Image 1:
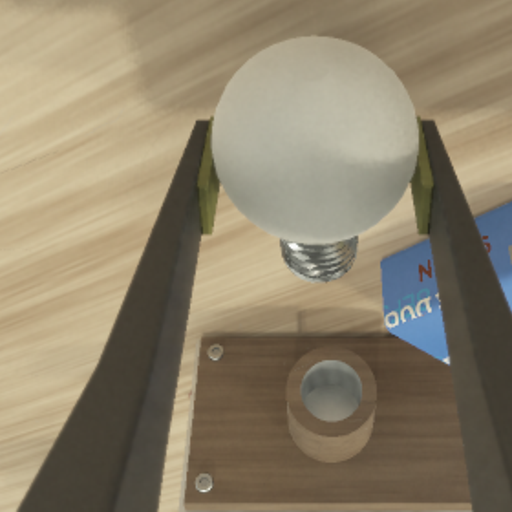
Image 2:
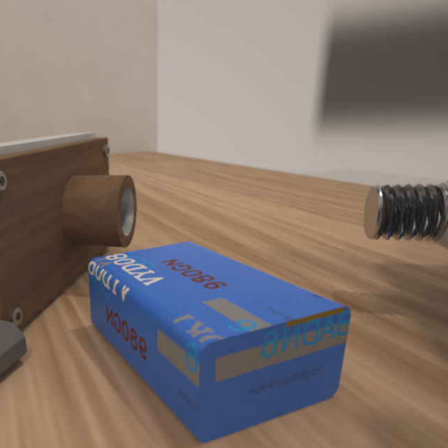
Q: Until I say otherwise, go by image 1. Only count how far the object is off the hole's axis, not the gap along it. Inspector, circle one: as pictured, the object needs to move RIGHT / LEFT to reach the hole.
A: Right
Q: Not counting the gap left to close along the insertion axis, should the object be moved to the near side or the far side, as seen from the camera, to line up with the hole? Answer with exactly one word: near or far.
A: far
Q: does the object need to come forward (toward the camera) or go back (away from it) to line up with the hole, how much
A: back, 0.9 mm
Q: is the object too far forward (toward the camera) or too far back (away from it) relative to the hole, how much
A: too far forward, 0.9 mm
